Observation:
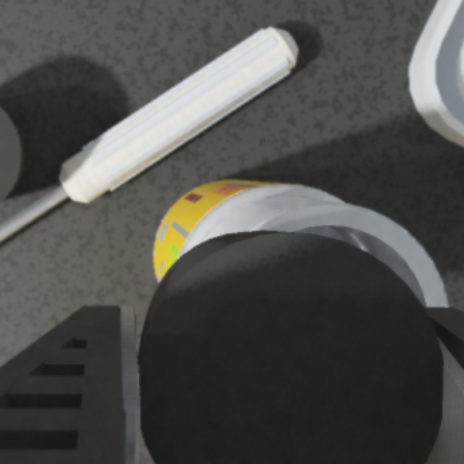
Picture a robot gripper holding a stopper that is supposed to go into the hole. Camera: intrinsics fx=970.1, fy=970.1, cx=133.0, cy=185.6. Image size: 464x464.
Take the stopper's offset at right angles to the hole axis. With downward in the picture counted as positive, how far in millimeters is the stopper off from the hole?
-1.4 mm

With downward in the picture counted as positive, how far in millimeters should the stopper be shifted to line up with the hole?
+1.4 mm

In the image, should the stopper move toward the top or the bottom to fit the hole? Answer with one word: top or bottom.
bottom

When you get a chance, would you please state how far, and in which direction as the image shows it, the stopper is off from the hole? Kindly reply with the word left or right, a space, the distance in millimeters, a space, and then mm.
left 14.6 mm
